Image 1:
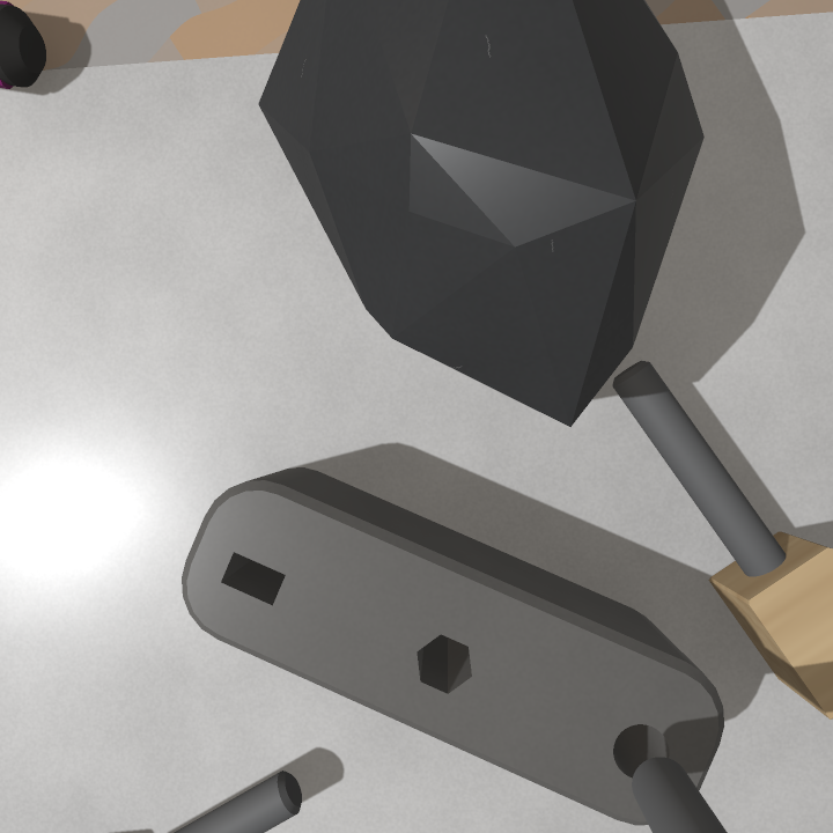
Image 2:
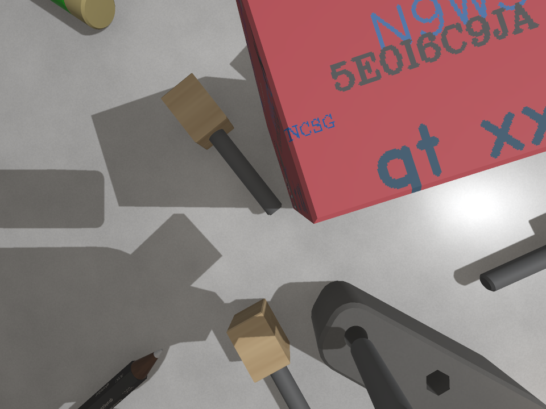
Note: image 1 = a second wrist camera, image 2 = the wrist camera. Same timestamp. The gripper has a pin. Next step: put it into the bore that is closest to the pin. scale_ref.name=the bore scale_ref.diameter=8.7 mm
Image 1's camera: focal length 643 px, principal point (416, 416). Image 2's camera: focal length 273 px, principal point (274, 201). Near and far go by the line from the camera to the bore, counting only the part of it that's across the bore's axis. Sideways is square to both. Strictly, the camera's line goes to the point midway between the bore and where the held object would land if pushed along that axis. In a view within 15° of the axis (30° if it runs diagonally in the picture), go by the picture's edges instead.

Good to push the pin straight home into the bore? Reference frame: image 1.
Yes. It's lined up and straight, so guide it straight in.
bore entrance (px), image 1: (641, 752)
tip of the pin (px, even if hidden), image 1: (658, 781)
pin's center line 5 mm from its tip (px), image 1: (670, 801)
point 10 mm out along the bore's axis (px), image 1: (662, 788)
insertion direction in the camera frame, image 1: [0.05, 0.01, 1.00]
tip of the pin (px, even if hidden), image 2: (361, 348)
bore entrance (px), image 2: (356, 337)
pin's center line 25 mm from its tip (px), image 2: (389, 401)
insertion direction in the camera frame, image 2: [0.04, 0.01, 1.00]
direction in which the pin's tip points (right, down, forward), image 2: [0.04, 0.01, 1.00]
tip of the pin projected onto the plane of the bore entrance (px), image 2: (355, 336)
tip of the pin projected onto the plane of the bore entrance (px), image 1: (641, 753)
